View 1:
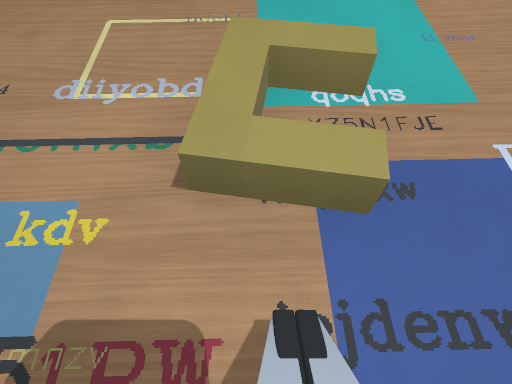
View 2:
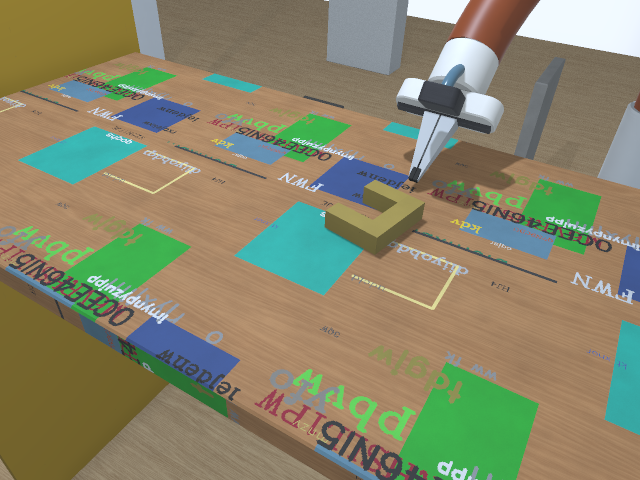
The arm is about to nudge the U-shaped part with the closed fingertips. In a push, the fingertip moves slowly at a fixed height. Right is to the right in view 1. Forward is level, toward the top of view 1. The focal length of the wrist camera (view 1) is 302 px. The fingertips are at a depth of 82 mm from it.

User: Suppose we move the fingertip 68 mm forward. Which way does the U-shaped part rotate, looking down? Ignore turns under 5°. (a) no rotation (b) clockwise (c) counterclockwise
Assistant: a
